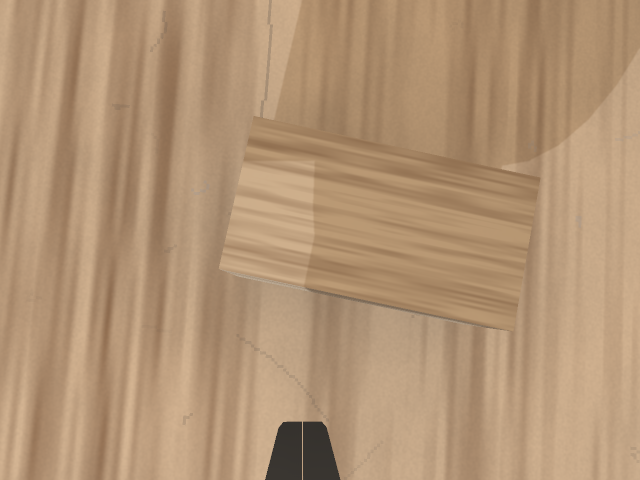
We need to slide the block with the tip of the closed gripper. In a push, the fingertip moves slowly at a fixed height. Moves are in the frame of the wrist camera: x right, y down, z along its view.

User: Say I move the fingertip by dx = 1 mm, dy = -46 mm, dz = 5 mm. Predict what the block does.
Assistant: It slides, and turns clockwise by about 40° (seen from above).
